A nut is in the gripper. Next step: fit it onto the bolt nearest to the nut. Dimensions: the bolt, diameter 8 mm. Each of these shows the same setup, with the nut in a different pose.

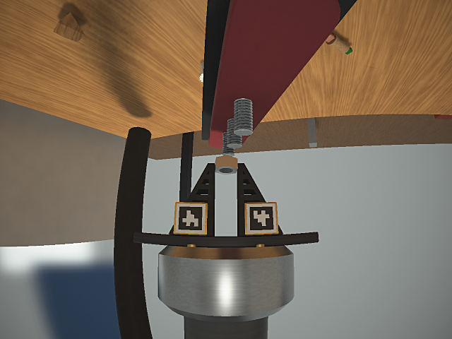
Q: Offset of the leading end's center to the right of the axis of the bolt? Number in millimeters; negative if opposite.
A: -1.5

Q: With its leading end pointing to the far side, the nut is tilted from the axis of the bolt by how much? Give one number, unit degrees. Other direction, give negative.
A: 14

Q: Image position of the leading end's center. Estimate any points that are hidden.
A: [226, 160]

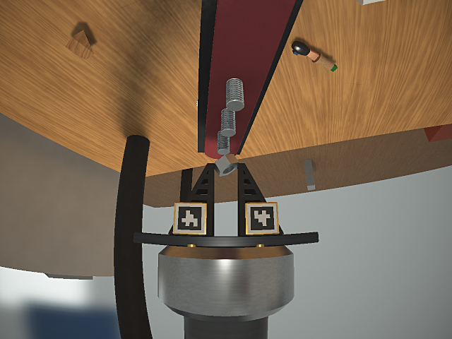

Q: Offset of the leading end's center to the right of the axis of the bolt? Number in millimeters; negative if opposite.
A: 0.0

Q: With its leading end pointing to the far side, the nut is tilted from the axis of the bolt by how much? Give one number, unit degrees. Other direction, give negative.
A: 2

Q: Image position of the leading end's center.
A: [223, 160]

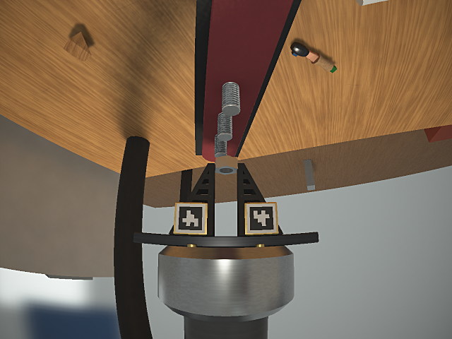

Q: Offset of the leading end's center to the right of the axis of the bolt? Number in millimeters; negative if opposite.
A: 3.4

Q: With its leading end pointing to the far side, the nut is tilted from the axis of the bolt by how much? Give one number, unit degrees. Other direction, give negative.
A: 0

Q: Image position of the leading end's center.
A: [226, 160]

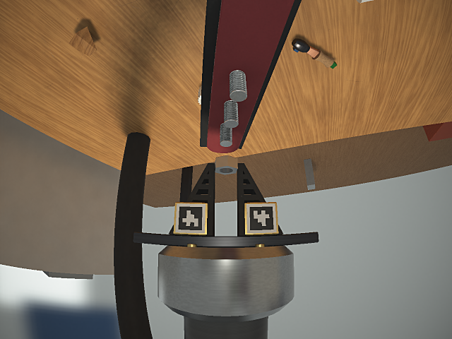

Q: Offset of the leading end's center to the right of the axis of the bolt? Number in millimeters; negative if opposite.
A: 0.0

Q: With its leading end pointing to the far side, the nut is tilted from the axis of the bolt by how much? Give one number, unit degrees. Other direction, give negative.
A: 0

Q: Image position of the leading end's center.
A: [226, 160]

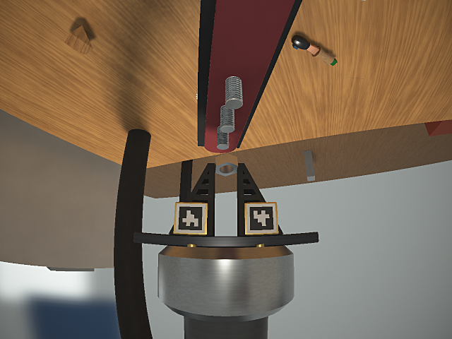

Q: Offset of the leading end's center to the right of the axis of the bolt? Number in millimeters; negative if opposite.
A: 1.7

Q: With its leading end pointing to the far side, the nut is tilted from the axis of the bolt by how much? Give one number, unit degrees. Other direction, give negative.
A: 16

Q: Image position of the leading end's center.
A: [225, 160]

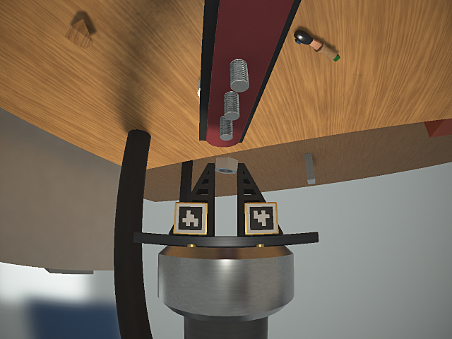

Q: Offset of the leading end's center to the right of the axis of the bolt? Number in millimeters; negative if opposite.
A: 0.2

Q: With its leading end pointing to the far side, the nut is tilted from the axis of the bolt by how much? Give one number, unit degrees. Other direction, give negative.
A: -5

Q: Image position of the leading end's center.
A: [226, 160]

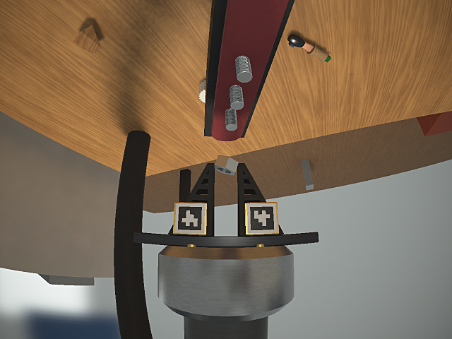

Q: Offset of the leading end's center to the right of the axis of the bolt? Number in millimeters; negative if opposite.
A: -3.4

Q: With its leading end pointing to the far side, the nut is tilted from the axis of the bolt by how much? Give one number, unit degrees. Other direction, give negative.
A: -6

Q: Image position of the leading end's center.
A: [227, 160]

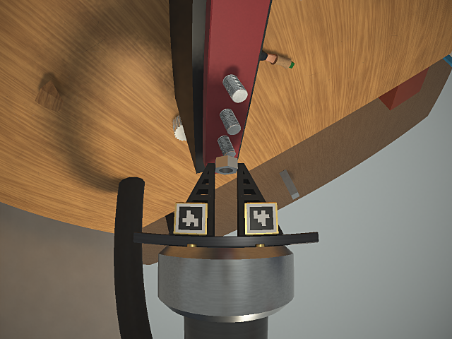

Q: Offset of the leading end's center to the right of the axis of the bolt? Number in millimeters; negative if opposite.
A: -3.3

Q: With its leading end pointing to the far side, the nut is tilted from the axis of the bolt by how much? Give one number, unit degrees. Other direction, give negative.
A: -6

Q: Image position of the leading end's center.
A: [226, 160]
